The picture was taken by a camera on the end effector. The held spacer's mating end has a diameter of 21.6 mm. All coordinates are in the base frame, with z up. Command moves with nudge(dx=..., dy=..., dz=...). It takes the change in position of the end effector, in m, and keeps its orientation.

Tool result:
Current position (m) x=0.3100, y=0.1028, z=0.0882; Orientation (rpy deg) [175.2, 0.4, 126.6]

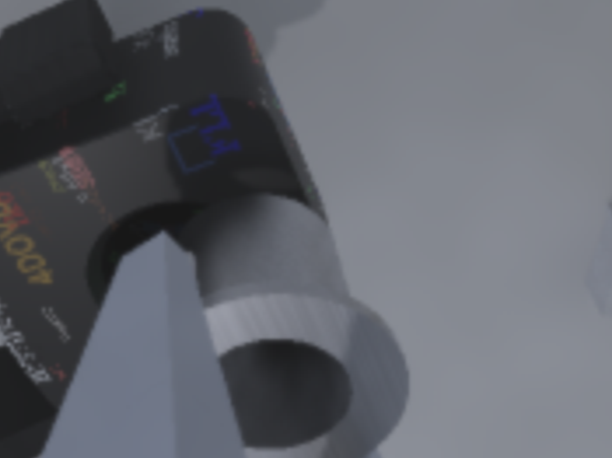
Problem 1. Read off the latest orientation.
[175.2, 0.4, 126.6]
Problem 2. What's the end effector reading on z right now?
0.0882 m
